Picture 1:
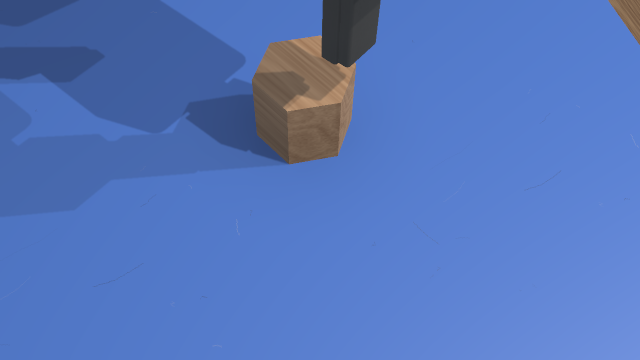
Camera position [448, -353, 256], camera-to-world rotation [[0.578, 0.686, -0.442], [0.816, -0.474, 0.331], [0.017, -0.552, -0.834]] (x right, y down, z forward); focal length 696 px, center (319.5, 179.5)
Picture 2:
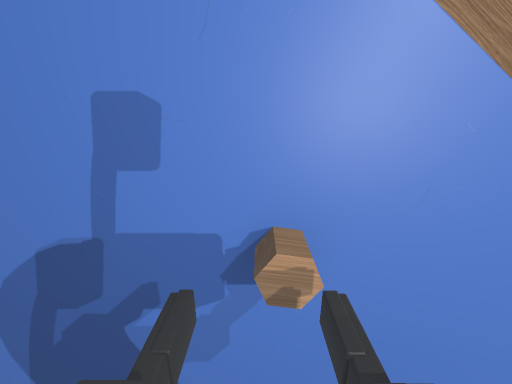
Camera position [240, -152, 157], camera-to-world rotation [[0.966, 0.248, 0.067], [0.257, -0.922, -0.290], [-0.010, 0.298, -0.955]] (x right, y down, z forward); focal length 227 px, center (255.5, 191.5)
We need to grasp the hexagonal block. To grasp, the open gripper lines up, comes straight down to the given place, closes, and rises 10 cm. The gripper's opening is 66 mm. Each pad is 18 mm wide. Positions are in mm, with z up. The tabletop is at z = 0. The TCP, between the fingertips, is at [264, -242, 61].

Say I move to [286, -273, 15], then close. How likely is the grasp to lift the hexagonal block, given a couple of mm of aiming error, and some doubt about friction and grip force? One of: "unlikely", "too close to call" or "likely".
unlikely

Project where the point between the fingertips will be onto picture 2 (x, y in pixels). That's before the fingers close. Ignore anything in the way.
[275, 297]
